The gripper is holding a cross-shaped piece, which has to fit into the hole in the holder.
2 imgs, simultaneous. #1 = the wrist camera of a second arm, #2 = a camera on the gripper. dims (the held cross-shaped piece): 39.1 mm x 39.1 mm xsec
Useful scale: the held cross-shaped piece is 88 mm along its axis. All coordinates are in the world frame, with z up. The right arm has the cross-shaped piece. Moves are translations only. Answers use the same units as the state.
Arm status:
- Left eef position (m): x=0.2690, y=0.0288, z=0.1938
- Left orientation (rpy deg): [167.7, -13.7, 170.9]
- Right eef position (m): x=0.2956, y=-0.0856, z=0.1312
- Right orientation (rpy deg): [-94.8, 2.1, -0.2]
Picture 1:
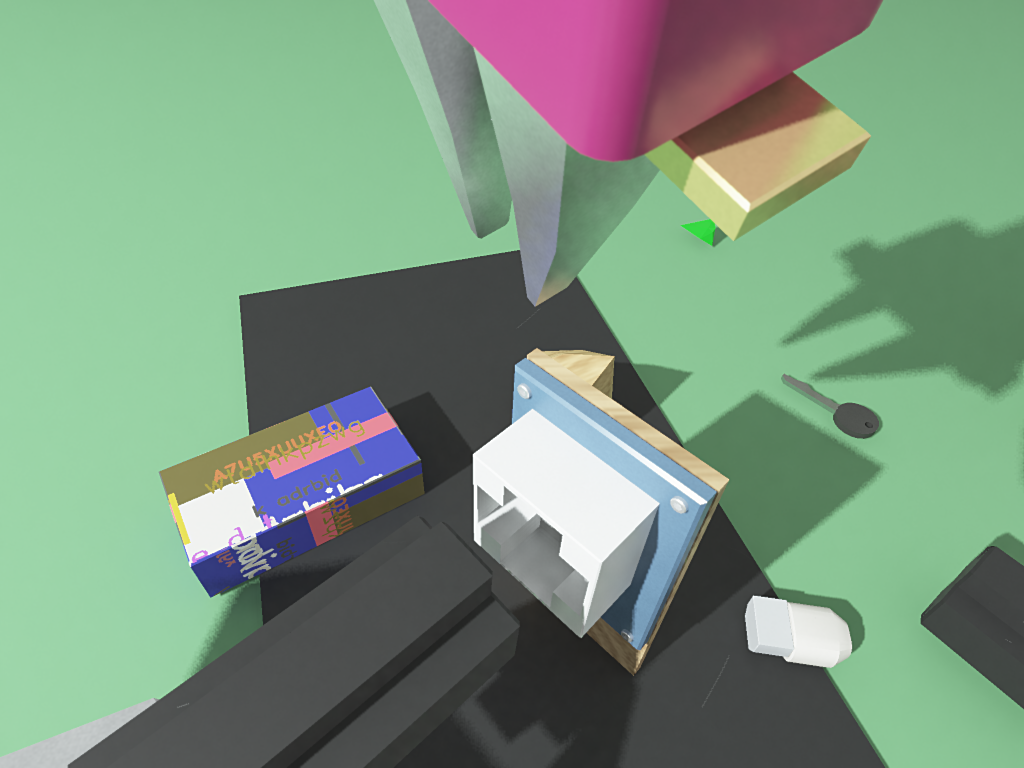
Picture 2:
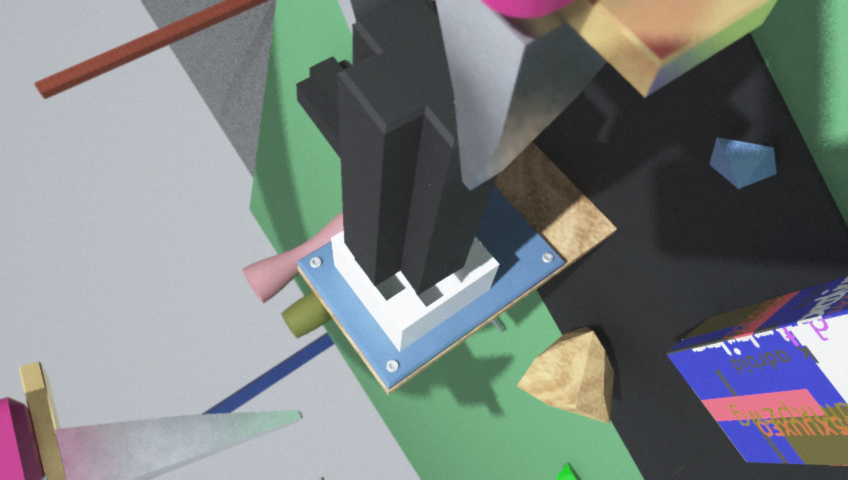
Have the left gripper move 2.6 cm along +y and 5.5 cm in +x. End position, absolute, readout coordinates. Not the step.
x=0.3240, y=0.0548, z=0.1938
